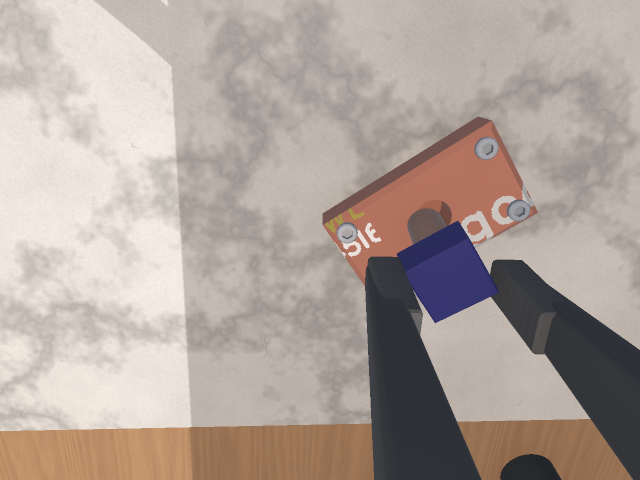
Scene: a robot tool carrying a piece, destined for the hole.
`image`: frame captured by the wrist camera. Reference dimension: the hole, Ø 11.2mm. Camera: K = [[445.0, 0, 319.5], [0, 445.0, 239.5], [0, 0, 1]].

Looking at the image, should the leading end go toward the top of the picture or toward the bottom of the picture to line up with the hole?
up
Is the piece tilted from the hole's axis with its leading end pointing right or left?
right
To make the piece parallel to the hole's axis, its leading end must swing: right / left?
left
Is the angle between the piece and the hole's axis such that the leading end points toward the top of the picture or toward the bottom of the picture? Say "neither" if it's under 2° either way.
up
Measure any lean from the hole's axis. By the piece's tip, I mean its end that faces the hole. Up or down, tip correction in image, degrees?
Down 5°
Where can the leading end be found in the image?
(424, 224)
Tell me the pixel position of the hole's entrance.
(433, 217)
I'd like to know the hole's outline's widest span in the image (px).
37 px
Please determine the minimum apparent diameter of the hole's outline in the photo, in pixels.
33 px
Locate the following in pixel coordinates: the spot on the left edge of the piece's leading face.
(407, 224)
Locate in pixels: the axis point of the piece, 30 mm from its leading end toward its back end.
(447, 273)
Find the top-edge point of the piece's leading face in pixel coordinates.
(426, 208)
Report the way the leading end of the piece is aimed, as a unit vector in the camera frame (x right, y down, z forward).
[0.03, -0.44, 0.90]
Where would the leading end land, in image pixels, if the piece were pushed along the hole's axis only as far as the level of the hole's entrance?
(424, 223)
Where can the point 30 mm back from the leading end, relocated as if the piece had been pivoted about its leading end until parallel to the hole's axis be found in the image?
(451, 264)
